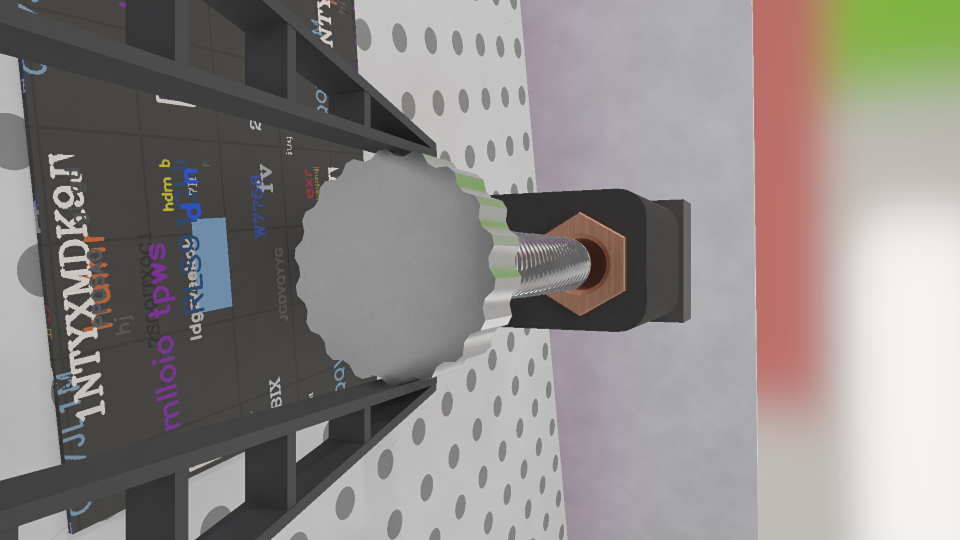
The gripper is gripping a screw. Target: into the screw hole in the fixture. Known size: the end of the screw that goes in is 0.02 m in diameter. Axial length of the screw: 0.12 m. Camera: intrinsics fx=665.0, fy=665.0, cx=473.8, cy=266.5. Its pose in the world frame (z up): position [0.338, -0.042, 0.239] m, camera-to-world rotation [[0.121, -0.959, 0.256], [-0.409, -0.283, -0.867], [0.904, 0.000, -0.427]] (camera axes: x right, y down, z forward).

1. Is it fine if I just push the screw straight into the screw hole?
Yes. It's lined up and straight, so push it straight in.
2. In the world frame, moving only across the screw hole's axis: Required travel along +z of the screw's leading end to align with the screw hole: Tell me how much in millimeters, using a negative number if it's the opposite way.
0
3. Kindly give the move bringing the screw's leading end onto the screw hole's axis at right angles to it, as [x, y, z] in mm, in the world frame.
[0.0, 0.0, -0.3]
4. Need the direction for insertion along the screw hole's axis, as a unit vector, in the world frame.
[0.29, -0.96, 0.00]
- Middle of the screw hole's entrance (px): [579, 264]
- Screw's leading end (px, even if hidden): [565, 264]
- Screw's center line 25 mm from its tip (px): [543, 264]
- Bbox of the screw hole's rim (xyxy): [554, 238, 605, 290]
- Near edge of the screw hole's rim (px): [605, 264]
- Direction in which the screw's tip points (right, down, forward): [0.43, -0.01, 0.90]
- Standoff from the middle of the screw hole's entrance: 19 mm
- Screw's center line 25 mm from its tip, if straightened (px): [542, 264]
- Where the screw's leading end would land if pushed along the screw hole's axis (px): [580, 264]
